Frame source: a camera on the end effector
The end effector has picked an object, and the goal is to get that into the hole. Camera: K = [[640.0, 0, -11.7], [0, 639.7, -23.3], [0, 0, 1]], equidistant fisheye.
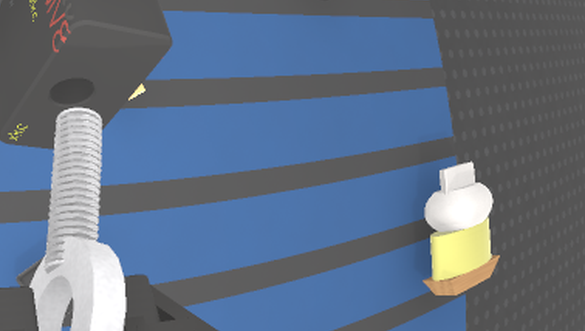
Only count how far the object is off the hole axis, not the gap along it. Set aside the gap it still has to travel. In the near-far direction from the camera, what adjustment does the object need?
Move it farther from the camera.
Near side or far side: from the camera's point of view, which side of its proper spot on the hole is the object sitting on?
Near side
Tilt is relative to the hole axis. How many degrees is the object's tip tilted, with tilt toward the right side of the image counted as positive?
11°
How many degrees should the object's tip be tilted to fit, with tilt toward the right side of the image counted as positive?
-11°
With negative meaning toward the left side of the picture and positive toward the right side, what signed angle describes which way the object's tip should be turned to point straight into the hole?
-11°
